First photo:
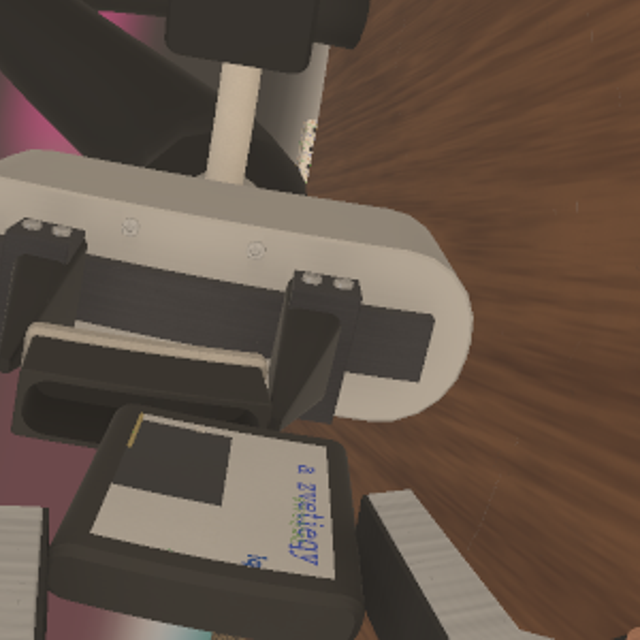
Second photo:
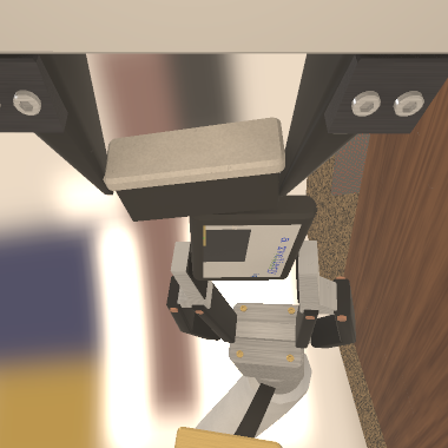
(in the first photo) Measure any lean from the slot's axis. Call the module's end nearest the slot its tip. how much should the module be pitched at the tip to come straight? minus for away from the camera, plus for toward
+3°
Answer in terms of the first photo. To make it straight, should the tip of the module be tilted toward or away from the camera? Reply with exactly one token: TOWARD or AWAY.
TOWARD
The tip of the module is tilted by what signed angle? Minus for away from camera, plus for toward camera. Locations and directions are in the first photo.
-3°
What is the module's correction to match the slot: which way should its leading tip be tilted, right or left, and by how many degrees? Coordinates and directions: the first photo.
Left, 8 degrees
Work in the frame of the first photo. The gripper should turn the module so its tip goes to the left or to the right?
So the tip goes to the left.
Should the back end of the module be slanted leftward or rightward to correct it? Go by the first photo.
It should be slanted rightward.
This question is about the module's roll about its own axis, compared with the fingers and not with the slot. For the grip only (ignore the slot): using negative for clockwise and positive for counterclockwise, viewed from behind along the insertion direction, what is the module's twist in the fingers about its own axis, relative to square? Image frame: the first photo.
-8°
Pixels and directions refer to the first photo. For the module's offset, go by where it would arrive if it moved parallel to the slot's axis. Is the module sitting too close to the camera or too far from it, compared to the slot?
Too far
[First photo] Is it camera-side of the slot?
No.
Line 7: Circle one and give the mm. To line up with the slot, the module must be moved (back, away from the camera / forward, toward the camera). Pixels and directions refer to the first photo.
Forward, toward the camera, 3.2 mm
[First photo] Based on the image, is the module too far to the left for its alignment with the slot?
No
